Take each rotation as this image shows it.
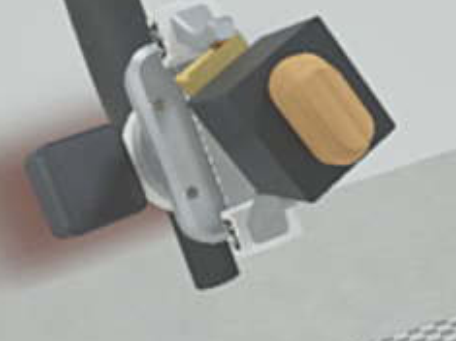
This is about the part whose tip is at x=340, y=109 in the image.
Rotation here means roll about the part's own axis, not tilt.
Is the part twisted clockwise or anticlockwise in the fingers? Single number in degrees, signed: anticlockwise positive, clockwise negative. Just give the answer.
+20

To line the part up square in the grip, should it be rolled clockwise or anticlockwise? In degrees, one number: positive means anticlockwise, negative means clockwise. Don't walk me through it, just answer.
-20
